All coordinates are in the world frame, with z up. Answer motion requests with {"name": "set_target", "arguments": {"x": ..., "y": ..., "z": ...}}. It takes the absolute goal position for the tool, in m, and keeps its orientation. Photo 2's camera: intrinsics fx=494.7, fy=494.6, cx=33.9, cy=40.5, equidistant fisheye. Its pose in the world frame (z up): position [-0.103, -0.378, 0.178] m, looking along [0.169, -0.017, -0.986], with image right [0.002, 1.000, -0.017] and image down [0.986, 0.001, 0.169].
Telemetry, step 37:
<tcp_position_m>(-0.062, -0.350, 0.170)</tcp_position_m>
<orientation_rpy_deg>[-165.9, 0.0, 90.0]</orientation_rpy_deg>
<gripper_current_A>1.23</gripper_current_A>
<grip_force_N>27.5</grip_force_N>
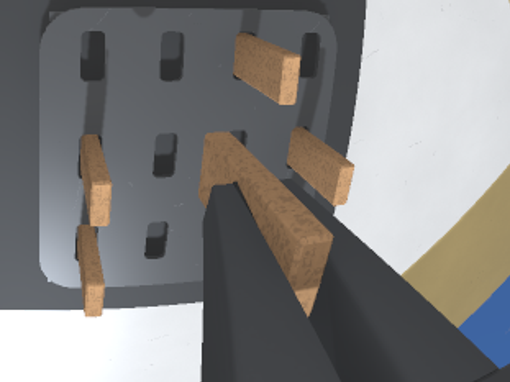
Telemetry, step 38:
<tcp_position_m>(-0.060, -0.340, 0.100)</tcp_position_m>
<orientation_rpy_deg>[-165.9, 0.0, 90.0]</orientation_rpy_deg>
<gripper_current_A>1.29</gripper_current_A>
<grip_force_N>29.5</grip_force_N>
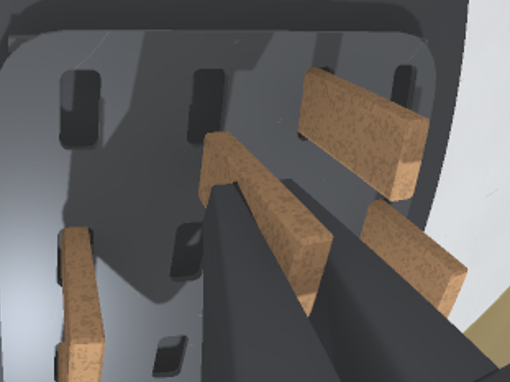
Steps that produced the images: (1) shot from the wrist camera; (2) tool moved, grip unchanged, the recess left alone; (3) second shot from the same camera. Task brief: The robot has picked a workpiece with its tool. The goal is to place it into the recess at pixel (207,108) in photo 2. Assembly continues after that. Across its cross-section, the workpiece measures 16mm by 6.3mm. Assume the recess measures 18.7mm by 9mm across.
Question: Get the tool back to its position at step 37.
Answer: {"name": "set_target", "arguments": {"x": -0.062, "y": -0.350, "z": 0.170}}
